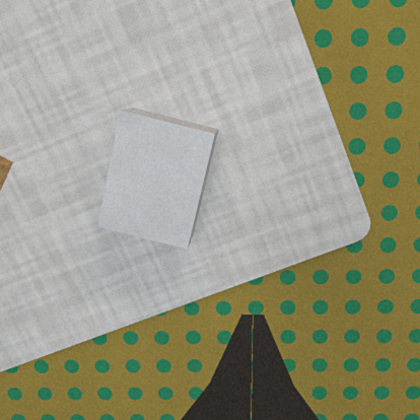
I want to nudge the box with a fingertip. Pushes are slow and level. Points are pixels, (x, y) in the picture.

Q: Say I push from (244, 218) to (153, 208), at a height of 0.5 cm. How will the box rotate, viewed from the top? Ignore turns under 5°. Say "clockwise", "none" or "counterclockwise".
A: clockwise

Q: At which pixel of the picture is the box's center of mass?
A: (159, 177)
